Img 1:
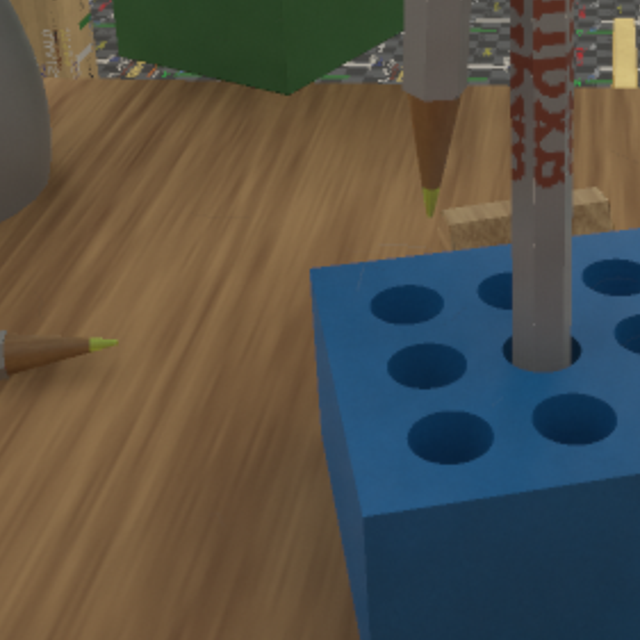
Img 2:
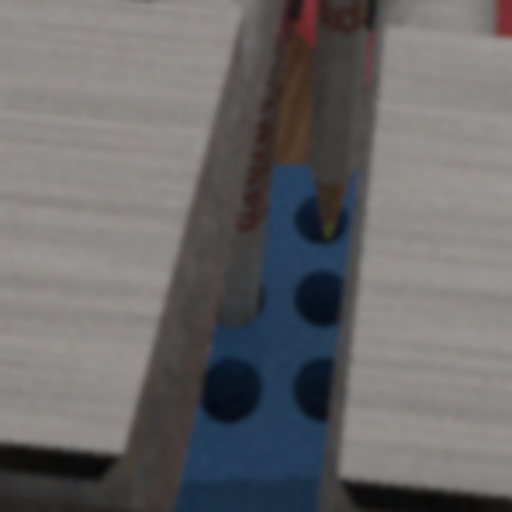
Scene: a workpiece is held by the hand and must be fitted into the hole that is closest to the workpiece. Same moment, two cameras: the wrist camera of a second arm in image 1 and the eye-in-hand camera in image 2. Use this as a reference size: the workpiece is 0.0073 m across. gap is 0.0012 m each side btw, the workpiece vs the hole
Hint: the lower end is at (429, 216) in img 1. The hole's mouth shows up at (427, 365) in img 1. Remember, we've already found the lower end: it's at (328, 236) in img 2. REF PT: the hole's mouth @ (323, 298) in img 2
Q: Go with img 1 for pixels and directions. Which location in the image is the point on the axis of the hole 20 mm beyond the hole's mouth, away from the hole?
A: (421, 216)
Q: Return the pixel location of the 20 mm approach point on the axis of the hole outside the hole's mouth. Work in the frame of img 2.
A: (335, 226)
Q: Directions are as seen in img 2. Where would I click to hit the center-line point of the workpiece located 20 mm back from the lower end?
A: (334, 147)
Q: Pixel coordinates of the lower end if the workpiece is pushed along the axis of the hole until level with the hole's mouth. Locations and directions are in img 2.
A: (316, 305)
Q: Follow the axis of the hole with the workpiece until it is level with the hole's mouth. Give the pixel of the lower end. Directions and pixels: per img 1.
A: (434, 358)
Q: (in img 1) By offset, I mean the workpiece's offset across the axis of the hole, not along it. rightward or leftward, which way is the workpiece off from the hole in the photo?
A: rightward
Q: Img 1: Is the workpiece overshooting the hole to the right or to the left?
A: right
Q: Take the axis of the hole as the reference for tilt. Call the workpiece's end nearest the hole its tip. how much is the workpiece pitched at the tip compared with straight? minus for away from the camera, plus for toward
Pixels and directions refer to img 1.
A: -3°
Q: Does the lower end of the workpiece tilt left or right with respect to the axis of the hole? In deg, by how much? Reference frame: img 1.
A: 4 deg left
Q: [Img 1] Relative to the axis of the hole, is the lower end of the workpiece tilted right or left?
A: left
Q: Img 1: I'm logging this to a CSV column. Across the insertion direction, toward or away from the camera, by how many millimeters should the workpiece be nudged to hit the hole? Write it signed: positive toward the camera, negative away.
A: 1
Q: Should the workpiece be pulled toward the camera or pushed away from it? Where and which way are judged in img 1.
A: pulled
